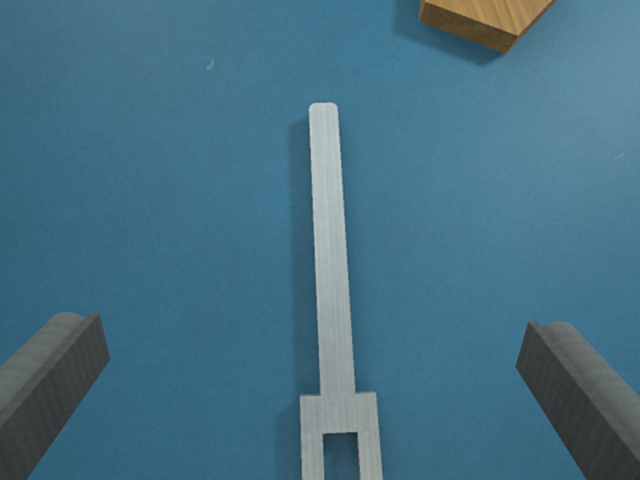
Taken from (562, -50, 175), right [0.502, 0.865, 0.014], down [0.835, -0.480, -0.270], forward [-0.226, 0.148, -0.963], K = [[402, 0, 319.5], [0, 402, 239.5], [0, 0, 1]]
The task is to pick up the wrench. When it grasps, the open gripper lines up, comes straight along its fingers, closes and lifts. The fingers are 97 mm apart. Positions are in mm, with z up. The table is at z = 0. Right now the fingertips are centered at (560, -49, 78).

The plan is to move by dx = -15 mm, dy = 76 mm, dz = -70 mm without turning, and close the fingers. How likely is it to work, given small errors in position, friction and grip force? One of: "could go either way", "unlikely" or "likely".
unlikely

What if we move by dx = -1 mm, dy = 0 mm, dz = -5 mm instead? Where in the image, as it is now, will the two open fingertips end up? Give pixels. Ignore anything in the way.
(115, 334) and (508, 341)

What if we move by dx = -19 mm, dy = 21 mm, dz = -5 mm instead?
(162, 232) and (527, 239)
